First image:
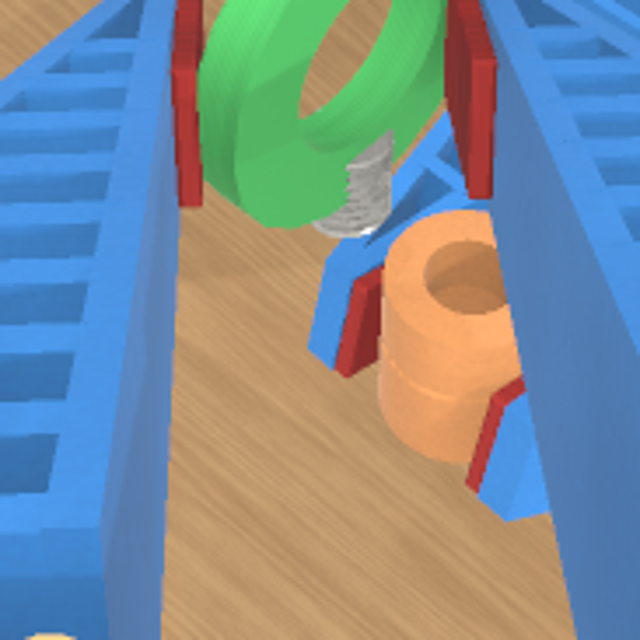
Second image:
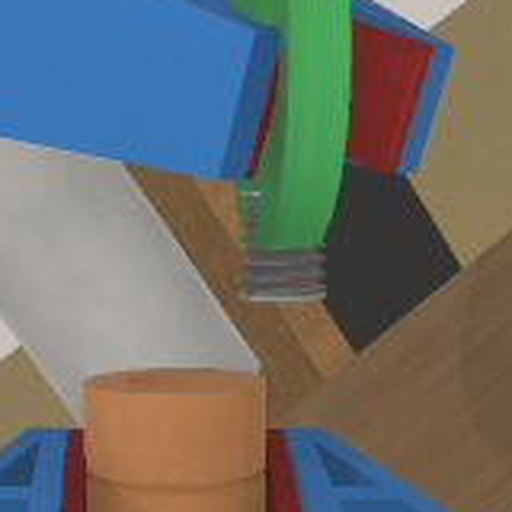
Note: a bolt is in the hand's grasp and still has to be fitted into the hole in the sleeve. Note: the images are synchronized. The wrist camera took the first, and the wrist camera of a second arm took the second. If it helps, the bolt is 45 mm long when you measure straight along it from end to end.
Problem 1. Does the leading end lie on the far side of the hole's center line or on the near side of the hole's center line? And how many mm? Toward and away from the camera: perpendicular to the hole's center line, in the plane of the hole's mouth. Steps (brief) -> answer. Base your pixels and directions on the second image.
The second image: leading end at (281, 298), hole at (174, 380)
The first image: leading end at (346, 206), hole at (470, 276)
Let g be the gap along the axis, d the offset away from the second image's camera, and s the offset to the right in the second image
s ≈ 11.7 mm
In the second image it looks 8.8 mm out along the axis: 0.99 g + 0.14 d - 0.01 s = 8.8
In the first image it looks -14.4 mm across the axis (right is positive): -0.67 d - 0.74 s = -14.4
Solving: g = 7.8 mm, d = 8.6 mm
=> Far side, 8.6 mm

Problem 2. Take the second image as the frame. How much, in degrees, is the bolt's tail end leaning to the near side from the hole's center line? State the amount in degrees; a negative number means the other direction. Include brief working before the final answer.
If it were straight, the bolt would be seen about 85° from end-on
It's seen about 85° from end-on
Its tail end leans 85 - 85 = 0°
=> 0

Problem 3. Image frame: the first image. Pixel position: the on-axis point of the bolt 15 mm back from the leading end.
(348, 112)

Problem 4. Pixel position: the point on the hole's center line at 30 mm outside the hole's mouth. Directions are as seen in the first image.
(490, 89)

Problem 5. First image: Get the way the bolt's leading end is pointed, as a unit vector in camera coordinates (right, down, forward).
[0.01, 0.71, 0.70]

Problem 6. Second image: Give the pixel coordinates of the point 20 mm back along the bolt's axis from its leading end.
(282, 112)

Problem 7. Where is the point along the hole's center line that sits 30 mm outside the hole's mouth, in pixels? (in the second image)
(170, 90)

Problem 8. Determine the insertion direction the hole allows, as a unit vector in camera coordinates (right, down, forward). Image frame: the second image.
[0.02, 0.98, 0.21]

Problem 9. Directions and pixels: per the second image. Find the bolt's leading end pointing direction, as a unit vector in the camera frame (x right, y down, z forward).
[0.02, 0.98, 0.21]

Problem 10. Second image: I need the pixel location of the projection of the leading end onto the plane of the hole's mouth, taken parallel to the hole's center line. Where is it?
(281, 368)

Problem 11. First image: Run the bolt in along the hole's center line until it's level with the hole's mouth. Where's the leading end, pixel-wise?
(345, 250)

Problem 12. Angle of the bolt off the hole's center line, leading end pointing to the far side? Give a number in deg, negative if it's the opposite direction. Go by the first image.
0
